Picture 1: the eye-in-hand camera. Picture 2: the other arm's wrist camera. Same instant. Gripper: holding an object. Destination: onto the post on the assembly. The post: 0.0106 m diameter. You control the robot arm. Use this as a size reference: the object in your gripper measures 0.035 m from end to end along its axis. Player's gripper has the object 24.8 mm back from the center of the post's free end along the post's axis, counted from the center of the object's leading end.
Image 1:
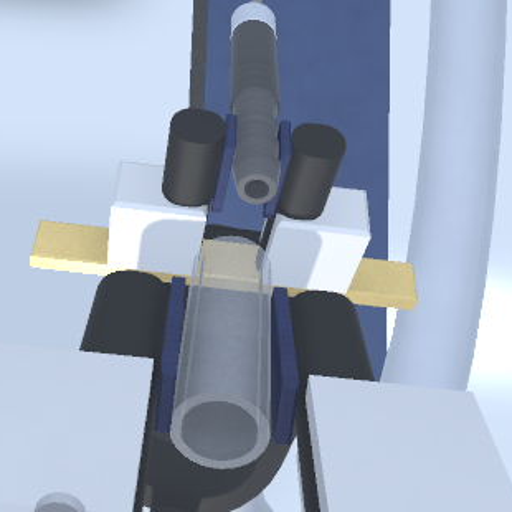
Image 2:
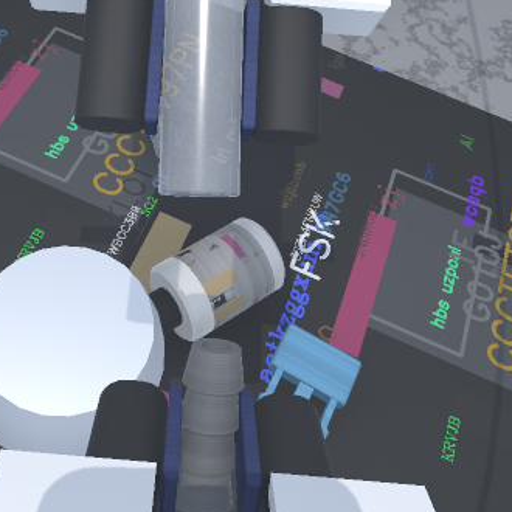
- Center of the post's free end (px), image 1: (256, 189)
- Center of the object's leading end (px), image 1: (232, 267)
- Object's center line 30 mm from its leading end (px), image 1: (221, 402)
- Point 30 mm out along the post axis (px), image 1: (259, 308)
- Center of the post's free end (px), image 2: (216, 345)
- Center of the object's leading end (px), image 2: (198, 195)
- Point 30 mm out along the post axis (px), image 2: (233, 170)
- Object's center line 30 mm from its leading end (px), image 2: (203, 26)
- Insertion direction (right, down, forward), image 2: [-0.10, 0.99, 0.04]
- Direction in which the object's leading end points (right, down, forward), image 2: [-0.03, 0.99, -0.12]
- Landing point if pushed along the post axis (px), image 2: (185, 336)
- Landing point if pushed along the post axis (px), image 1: (233, 173)

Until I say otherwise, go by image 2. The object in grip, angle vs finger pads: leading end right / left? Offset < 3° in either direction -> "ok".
ok

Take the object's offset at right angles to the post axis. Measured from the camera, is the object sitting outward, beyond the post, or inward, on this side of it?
Outward

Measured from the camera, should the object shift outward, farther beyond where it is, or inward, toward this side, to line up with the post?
Inward

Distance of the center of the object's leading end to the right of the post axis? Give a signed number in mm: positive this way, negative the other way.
-6

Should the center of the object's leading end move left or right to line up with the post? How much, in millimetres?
Right, 6 mm

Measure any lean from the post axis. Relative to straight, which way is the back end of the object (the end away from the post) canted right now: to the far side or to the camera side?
Far side

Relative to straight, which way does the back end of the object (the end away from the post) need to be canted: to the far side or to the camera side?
Camera side

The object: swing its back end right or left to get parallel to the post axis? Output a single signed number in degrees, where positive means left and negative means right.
-4

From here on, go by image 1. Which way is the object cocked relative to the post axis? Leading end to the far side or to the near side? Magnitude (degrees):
Far side, 10°

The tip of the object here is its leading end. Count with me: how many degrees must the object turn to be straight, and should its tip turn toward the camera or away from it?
10 degrees, toward the camera.
